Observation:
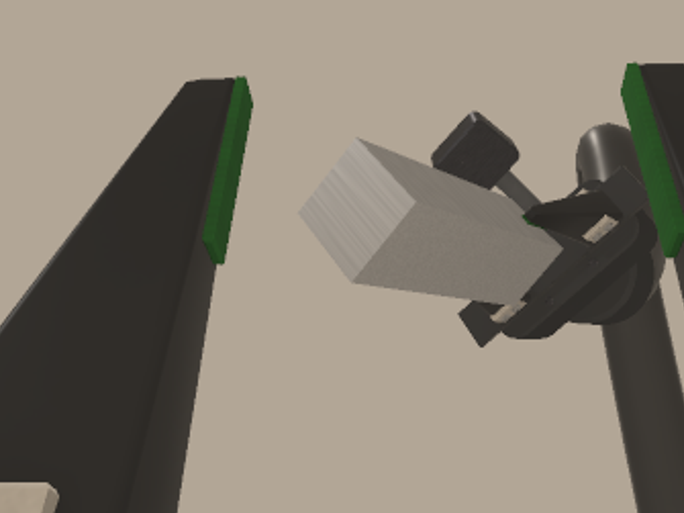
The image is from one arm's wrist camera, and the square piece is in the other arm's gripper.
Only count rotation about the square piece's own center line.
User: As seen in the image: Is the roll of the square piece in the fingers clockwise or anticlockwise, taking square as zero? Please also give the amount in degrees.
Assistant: Anticlockwise, 8.0°

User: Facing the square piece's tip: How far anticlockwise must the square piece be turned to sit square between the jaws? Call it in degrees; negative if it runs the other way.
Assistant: -8.0

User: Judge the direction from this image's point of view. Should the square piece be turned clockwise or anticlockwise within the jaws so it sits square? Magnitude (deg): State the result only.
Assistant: Clockwise, 8.0°

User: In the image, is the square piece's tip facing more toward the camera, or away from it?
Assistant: Toward
